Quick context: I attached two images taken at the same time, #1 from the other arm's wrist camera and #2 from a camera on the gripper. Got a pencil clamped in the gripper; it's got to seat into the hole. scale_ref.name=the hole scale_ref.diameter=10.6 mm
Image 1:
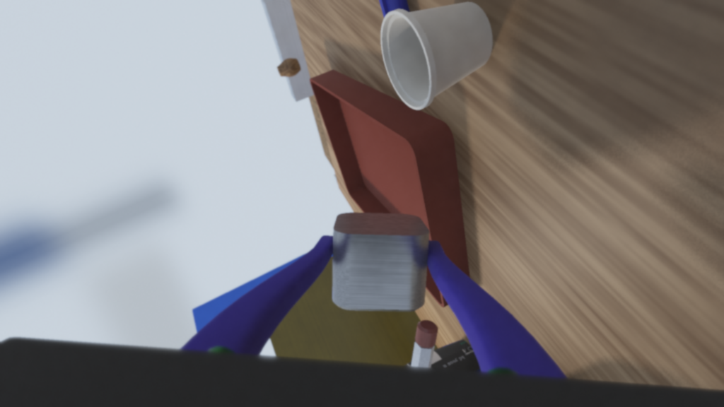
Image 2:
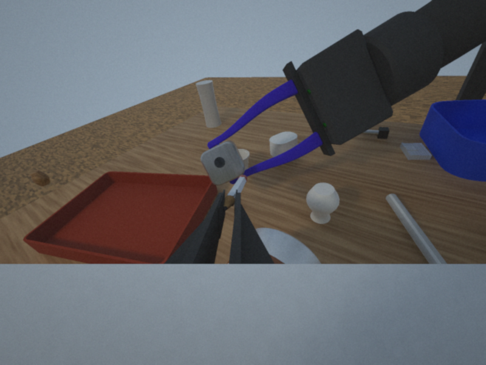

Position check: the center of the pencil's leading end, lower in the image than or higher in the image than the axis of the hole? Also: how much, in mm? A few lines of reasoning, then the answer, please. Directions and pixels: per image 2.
Leading end at (243, 178), hole at (219, 162)
Gap along the axis ≈ 7.4 mm
Pushed straight in, it lands at (243, 177)
Its miss has a component of 14.6 px down in the image
Scale that way ≈ 1.02 px/mm
Offset = 14.6 / 1.02 = 14.3 mm
=> Lower, 14.3 mm

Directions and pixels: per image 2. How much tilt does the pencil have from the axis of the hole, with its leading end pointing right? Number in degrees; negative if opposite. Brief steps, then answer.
Leading end at (243, 178)
50 mm back along its center line: (234, 193)
If it were straight, that would be at (243, 194)
The difference has a component of 8.9 px left
At about 1.4 px/mm, that's 8.9 / 1.4 = 6.4 mm
Its rear end leans asin(6.4 / 50) = 7° that way, so its leading end points right
=> 7

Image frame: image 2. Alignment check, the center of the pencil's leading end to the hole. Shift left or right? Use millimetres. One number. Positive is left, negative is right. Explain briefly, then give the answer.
Leading end at (243, 178), hole at (219, 162)
Gap along the axis ≈ 7.4 mm
Pushed straight in, it lands at (243, 177)
Its miss has a component of 23.3 px right
Scale that way ≈ 1.03 px/mm
Offset = 23.3 / 1.03 = 22.6 mm
=> 22.6
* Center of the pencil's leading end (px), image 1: (428, 324)
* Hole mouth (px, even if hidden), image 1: (370, 290)
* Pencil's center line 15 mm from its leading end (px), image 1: (422, 355)
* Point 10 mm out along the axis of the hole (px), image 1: (369, 311)
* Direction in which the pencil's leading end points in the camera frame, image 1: [0.09, -0.95, -0.30]
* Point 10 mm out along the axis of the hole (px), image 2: (218, 164)
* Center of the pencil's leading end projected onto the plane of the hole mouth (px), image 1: (429, 307)

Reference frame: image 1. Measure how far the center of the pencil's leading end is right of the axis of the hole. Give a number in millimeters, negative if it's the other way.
24.4
